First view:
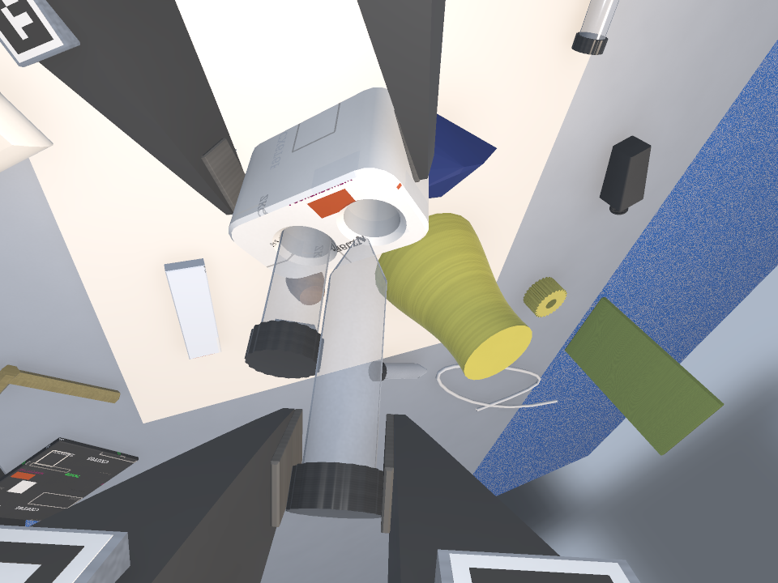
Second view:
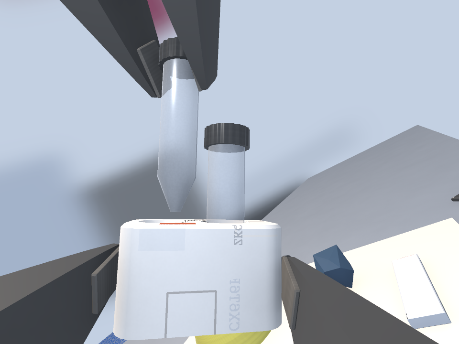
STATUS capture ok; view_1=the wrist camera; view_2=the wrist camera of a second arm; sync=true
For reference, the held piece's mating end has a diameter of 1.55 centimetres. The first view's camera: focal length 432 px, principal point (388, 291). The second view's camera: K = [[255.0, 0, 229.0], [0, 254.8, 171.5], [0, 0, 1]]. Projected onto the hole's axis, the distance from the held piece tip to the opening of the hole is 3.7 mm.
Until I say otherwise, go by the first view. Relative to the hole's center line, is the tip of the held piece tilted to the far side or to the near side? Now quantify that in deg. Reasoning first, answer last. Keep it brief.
If it were straight, the held piece would be seen about 52° from end-on
It's seen about 52° from end-on
Its rear end leans 52 - 52 = 0°
So: 0°
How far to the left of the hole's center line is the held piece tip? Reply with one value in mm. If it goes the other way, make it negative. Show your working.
Tip at (362, 240), hole at (371, 224)
Gap along the axis ≈ 3.7 mm
Pushed straight in, it lands at (363, 230)
Its miss has a component of 7.4 px left
Scale that way ≈ 3.52 px/mm
Offset = 7.4 / 3.52 = 2.1 mm
So: 2.1
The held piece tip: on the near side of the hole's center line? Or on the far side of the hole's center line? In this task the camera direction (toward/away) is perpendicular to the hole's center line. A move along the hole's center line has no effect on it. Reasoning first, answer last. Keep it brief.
The first view: tip at (362, 240), hole at (371, 224)
The second view: tip at (175, 211), hole at (165, 221)
Let g be the gap along the axis, d the offset away from the first view's camera, and s the offset to the right in the first view
s ≈ -2.1 mm
In the first view it looks 4.9 mm out along the axis: 0.76 g + 0.65 d + 0.01 s = 4.9
In the second view it looks 3.7 mm out along the axis: 1.0 g + 0.05 d + 0.04 s = 3.7
Solving: g = 3.6 mm, d = 3.3 mm
So: Far side
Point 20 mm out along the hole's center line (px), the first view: (366, 283)
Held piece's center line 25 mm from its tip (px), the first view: (354, 318)
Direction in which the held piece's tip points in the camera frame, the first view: [0.05, -0.85, 0.53]
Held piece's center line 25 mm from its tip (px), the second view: (178, 150)
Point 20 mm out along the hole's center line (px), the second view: (167, 170)
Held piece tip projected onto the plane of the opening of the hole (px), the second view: (174, 221)
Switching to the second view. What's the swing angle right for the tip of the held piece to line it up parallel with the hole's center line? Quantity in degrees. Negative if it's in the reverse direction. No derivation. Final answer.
0
